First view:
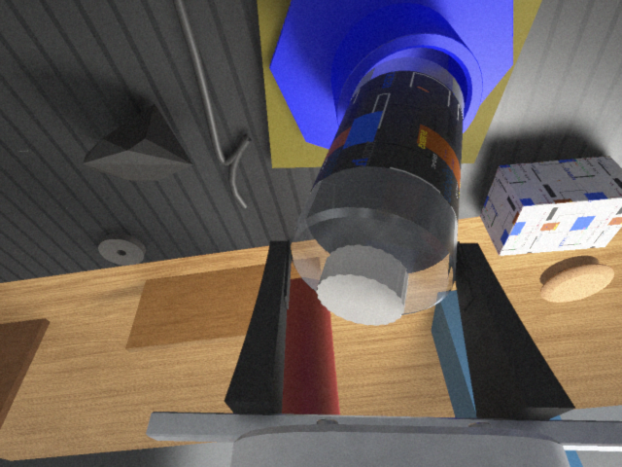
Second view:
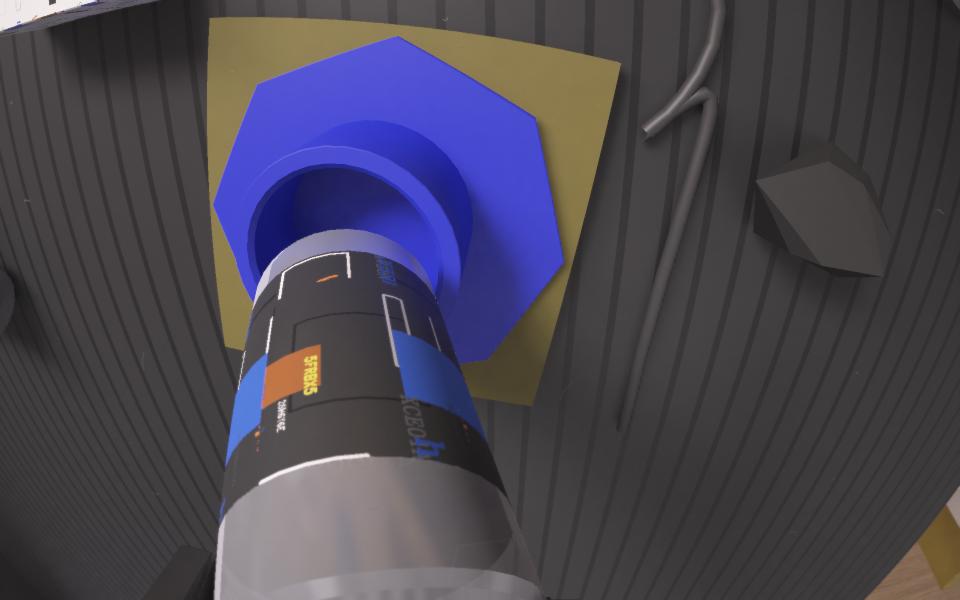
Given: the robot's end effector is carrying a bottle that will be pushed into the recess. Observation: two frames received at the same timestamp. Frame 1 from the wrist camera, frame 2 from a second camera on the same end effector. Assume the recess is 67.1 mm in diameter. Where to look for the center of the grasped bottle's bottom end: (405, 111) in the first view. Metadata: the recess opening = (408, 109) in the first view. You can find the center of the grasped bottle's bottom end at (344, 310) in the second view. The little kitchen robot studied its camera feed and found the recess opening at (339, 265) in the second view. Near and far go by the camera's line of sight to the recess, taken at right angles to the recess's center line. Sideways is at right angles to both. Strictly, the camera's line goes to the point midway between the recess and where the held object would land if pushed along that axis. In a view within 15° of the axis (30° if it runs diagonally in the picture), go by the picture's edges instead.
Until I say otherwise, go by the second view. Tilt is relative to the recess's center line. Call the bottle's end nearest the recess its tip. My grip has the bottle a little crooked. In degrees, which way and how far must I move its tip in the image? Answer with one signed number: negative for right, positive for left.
-17°
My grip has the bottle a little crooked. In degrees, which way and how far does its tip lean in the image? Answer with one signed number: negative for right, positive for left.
17°
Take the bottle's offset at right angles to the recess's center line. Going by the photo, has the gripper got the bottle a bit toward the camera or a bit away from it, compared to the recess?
A bit away from the camera, 4.0 mm.
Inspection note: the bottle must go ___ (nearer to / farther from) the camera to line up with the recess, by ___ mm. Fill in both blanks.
Nearer to, 4.0 mm
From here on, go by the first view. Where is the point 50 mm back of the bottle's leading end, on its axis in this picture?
(391, 168)
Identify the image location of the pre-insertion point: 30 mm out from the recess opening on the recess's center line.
(420, 139)
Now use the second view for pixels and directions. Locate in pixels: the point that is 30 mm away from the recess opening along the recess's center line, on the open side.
(308, 311)
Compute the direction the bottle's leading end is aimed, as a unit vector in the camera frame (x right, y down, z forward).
[-0.25, -0.52, 0.82]
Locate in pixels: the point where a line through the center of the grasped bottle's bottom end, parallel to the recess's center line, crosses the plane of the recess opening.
(357, 288)
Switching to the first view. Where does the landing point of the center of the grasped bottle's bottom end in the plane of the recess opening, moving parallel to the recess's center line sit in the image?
(399, 97)
